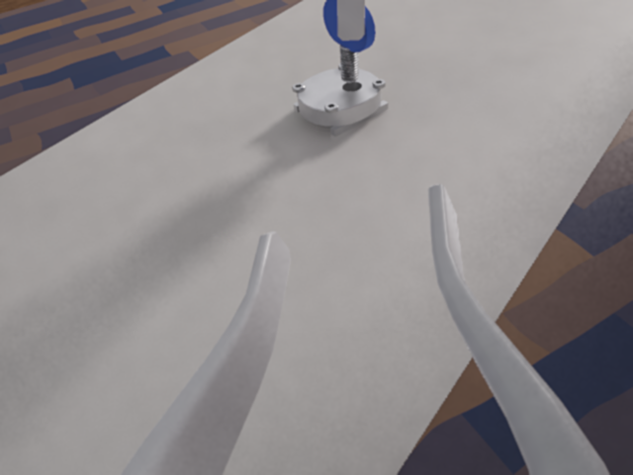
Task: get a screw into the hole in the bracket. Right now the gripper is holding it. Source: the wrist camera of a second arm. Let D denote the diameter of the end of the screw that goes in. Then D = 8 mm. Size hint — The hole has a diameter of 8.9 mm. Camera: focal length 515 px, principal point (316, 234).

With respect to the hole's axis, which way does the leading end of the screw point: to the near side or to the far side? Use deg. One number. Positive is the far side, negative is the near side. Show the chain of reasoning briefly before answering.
Leading end at (349, 77)
10 mm back along its center line: (349, 56)
If it were straight, that would be at (348, 56)
The difference has a component of 0.7 px to the near side
At about 1.1 px/mm, that's 0.7 / 1.1 = 0.6 mm
Its upper end leans asin(0.6 / 10) = 3° that way, so its leading end points to the far side
Answer: 3
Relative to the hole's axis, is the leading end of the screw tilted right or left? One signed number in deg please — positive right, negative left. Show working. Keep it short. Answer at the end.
Leading end at (349, 77)
10 mm back along its center line: (349, 56)
If it were straight, that would be at (348, 56)
The difference has a component of 0.9 px right
At about 2.38 px/mm, that's 0.9 / 2.38 = 0.4 mm
Its upper end leans asin(0.4 / 10) = 2° that way, so its leading end points left
Answer: -2
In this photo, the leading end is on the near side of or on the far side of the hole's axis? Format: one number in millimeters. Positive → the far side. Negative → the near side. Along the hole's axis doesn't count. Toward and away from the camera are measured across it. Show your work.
Leading end at (349, 77), hole at (352, 86)
Gap along the axis ≈ 3.7 mm
Pushed straight in, it lands at (350, 85)
Its miss has a component of 1.0 px to the far side
Scale that way ≈ 1.15 px/mm
Offset = 1.0 / 1.15 = 0.9 mm
Answer: 0.9
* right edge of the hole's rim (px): (362, 85)
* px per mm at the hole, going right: 2.3
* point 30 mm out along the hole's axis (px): (347, 18)
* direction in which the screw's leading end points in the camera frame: [0.07, 0.66, 0.75]
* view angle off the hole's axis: 61 deg
